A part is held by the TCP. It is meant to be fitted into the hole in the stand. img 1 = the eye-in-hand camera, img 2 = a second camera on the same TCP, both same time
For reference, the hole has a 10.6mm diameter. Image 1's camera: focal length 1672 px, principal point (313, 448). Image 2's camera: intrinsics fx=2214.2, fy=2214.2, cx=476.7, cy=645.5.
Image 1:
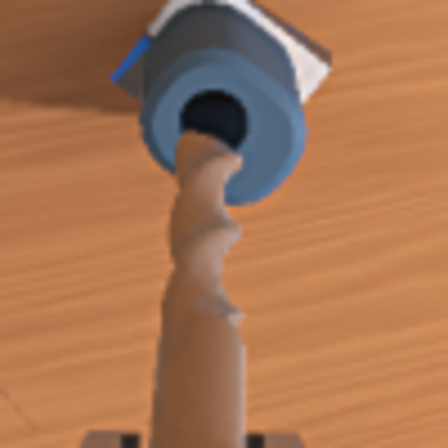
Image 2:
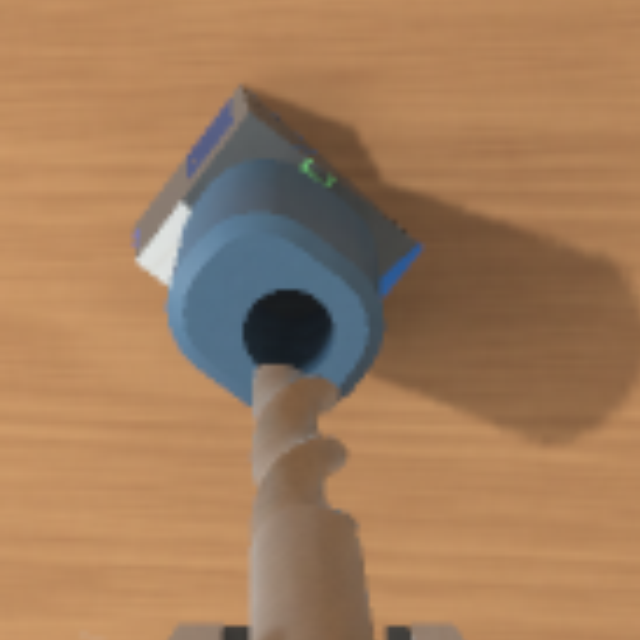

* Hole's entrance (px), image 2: (288, 333)
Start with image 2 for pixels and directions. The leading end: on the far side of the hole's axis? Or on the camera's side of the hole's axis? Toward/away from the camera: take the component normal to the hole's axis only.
Far side
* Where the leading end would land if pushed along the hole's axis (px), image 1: (208, 115)
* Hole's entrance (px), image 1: (213, 123)
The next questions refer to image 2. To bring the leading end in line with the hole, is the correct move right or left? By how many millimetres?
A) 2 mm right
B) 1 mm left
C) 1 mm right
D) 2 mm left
B
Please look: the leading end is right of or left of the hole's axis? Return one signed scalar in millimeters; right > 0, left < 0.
1
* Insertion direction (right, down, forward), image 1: [-0.06, -0.47, 0.88]
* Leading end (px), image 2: (295, 389)
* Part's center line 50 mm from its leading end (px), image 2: (304, 527)
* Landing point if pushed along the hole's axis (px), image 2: (296, 344)
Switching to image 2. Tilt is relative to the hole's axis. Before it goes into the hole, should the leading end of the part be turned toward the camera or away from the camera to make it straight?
toward
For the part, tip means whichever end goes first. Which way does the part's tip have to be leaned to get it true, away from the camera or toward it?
Toward
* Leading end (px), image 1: (209, 152)
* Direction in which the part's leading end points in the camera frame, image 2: [-0.09, -0.35, 0.93]
